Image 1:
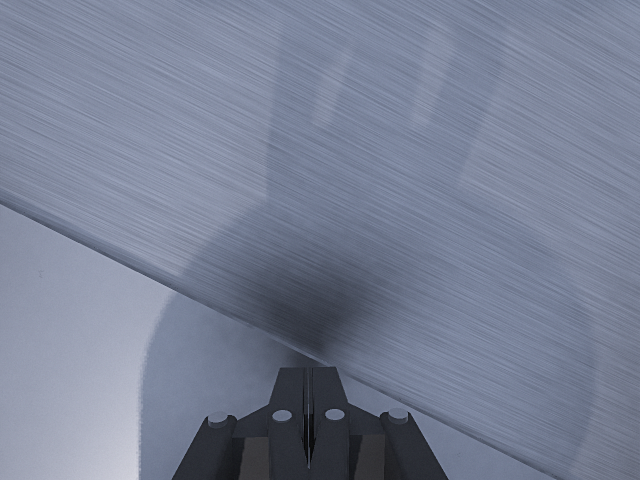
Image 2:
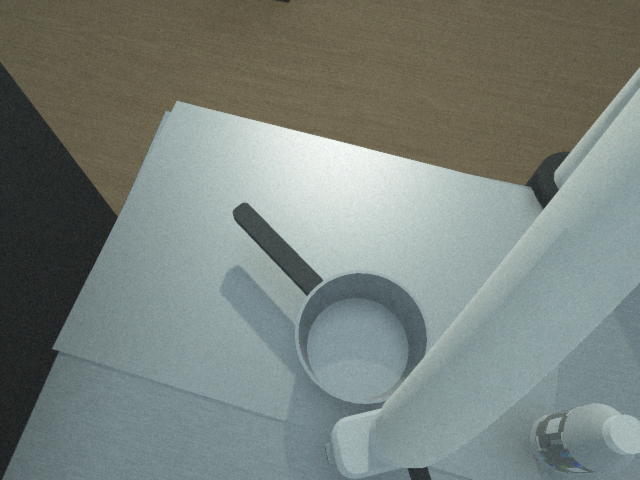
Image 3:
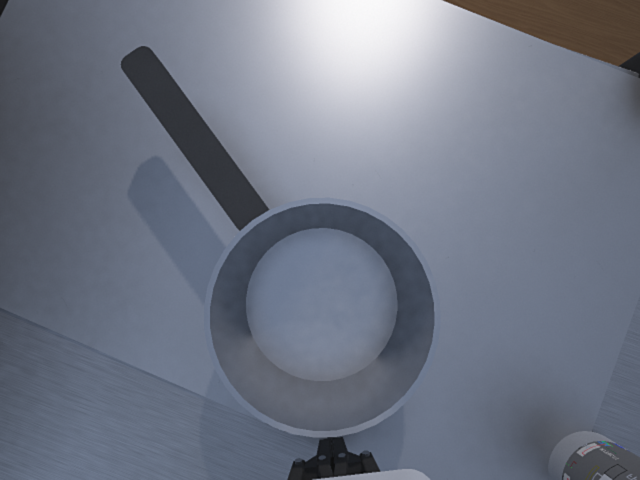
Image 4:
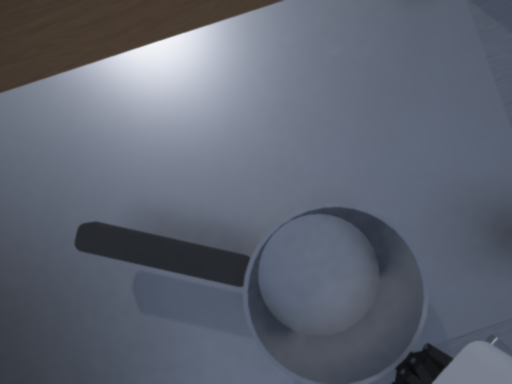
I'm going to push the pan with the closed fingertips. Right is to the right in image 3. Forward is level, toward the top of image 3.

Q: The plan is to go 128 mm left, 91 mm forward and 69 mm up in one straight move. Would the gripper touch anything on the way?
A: Yes
